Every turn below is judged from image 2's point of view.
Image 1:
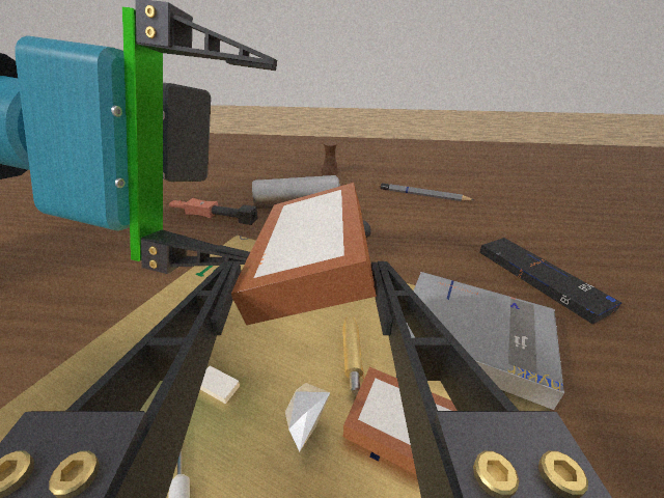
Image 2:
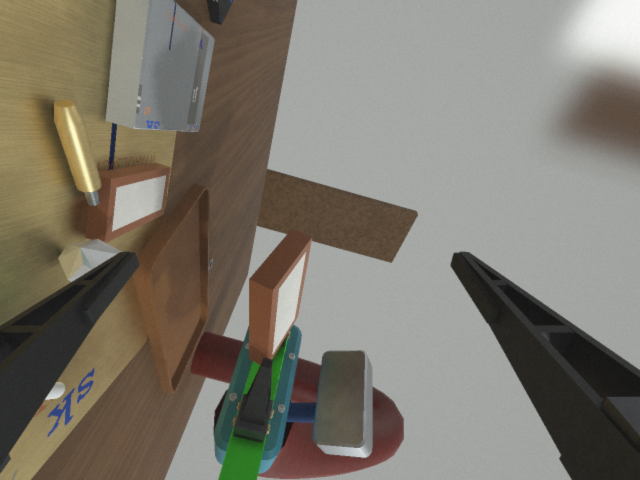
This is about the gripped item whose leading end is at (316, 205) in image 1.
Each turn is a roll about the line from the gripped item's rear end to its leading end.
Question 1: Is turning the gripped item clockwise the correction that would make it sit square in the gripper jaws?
no
